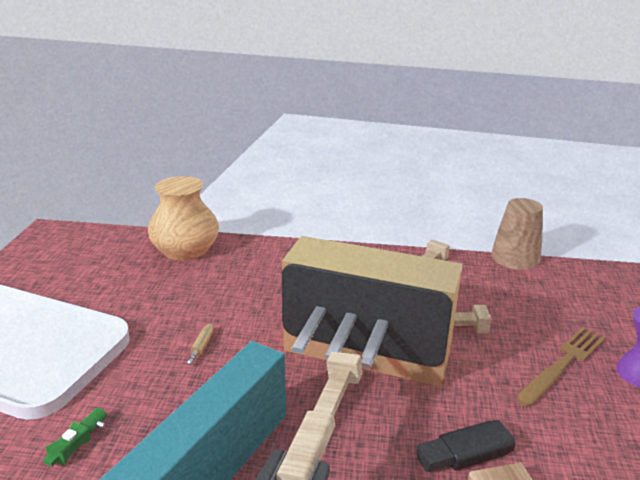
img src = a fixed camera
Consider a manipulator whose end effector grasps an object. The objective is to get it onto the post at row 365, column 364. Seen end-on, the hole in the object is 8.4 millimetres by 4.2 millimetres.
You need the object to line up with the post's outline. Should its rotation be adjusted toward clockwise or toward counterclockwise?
It should be adjusted toward clockwise.
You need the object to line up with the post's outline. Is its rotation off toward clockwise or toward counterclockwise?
It's off toward counterclockwise.
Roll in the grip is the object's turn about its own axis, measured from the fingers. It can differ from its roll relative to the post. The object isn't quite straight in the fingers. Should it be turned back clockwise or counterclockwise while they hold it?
It should be turned back clockwise, 8 degrees.
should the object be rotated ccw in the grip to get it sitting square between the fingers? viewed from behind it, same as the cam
no
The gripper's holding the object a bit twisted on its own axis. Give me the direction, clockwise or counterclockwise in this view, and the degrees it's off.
Counterclockwise, 8°
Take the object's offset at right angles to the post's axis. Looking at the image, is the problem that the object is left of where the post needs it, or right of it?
It's left of it.
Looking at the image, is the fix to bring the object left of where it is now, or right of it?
The fix is to bring it right.
